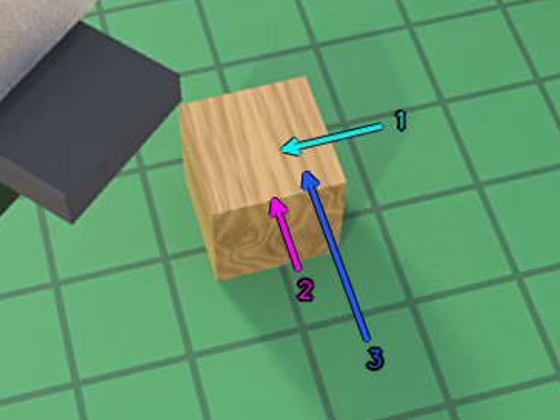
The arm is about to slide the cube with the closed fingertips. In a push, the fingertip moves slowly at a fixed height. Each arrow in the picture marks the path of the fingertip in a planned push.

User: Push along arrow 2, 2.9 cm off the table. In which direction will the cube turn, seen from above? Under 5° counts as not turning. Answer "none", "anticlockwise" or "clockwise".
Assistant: none
